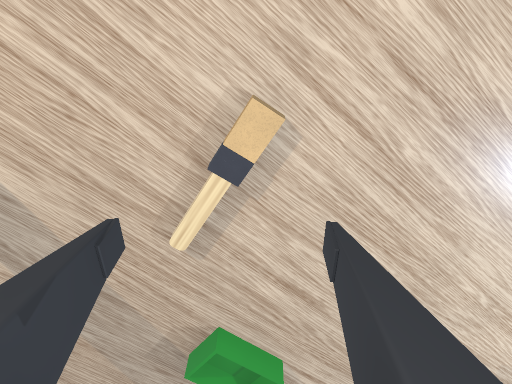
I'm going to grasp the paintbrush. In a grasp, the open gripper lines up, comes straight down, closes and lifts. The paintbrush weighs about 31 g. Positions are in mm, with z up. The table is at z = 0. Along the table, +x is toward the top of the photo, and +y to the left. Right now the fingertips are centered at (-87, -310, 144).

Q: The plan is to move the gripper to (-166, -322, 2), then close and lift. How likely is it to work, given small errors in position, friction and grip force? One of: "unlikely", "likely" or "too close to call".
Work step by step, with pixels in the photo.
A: Open fingertips: (207, 214) and (304, 215)
Their height above the table: 2 mm
Way in: a finger hits the paintbrush at (204, 211).
Answer: unlikely

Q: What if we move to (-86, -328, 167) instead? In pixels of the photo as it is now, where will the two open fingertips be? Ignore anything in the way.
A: (144, 265) and (379, 269)

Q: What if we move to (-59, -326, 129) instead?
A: (158, 164) and (361, 166)

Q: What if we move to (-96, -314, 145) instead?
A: (134, 248) and (331, 251)

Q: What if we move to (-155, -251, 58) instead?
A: (105, 238) and (222, 240)
